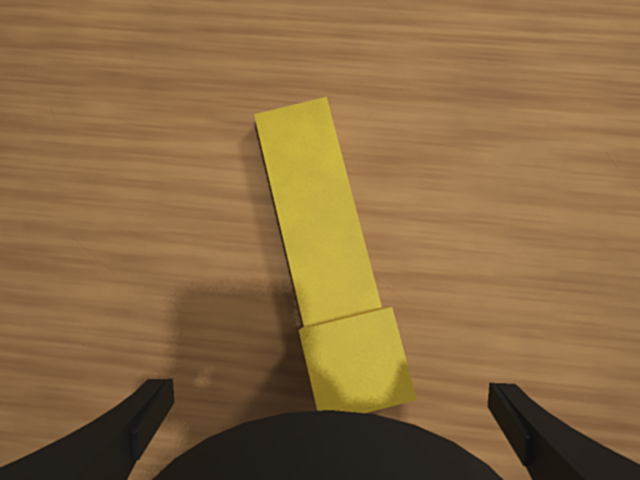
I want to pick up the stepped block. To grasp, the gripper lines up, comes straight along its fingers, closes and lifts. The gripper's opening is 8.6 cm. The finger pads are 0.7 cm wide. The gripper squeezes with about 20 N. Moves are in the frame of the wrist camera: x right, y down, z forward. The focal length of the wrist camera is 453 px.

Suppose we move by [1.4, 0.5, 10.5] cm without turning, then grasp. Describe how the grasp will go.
It's held firmly, and lifts cleanly.

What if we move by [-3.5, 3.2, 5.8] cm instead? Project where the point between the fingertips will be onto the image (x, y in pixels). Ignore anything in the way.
[238, 423]

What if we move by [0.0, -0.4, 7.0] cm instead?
[326, 327]

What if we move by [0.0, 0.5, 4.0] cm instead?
[327, 369]
